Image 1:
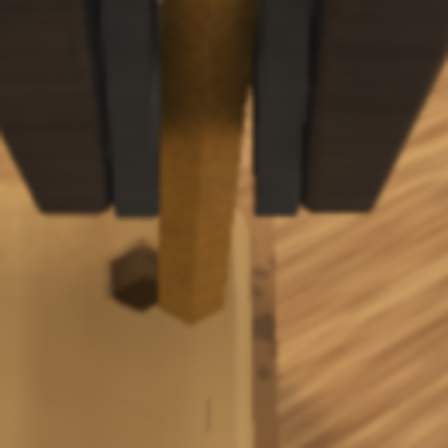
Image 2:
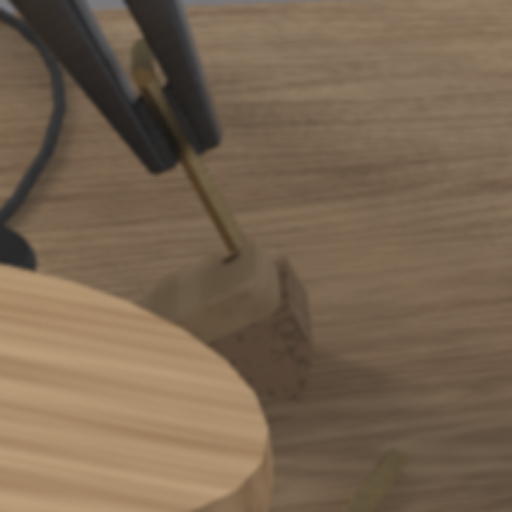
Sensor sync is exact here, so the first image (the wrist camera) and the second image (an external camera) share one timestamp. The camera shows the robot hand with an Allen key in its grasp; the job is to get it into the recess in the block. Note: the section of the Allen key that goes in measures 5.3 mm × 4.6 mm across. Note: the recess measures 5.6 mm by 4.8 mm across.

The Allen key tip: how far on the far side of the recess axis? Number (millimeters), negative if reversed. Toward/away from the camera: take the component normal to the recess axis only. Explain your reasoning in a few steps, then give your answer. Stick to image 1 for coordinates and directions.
Image 1: tip at (190,292), recess at (142,276)
Image 2: tip at (238,246), recess at (230,258)
Let g be the gap along the axis, d the offset away from image 1's camera, and s the offset to the right in image 1
s ≈ 3.4 mm
In image 1 it looks -1.5 mm out along the axis: 0.4 g + 0.92 d - 0.03 s = -1.5
In image 2 it looks 1.5 mm out along the axis: 0.93 g + 0.36 d - 0.04 s = 1.5
Solving: g = 2.8 mm, d = -2.7 mm
=> -2.7
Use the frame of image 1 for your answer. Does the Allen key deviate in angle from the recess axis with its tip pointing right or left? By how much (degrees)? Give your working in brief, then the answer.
Tip at (190,292)
30 mm back along its center line: (202,96)
If it were straight, that would be at (185,82)
The difference has a component of 16.3 px right
At about 18.45 px/mm, that's 16.3 / 18.45 = 0.9 mm
Its rear end leans asin(0.9 / 30) = 2° that way, so its tip points left
=> Left, 2°
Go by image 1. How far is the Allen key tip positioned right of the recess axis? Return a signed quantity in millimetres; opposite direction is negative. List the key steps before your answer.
Tip at (190,292), recess at (142,276)
Gap along the axis ≈ 2.8 mm
Pushed straight in, it lands at (191,307)
Its miss has a component of 47.0 px right
Scale that way ≈ 13.75 px/mm
Offset = 47.0 / 13.75 = 3.4 mm
=> 3.4
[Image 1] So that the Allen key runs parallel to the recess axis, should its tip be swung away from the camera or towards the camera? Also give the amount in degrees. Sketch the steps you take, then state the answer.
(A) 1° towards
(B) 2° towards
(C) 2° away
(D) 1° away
Tip at (190,292)
30 mm back along its center line: (202,96)
If it were straight, that would be at (185,82)
The difference has a component of 14.6 px towards the camera
At about 15.76 px/mm, that's 14.6 / 15.76 = 0.9 mm
Its rear end leans asin(0.9 / 30) = 2° that way, so its tip points away from the camera
=> B
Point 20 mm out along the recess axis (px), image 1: (130,150)
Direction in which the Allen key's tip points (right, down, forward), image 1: [-0.06, 0.16, 0.99]
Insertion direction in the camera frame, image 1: [-0.03, 0.19, 0.98]
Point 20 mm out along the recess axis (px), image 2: (190,191)
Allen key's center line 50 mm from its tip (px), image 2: (143,75)
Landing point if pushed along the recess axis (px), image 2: (243,256)
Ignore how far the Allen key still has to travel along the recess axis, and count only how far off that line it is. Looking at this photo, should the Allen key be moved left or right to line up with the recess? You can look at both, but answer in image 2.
It should be moved left.
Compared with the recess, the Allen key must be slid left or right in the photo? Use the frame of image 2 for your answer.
Left
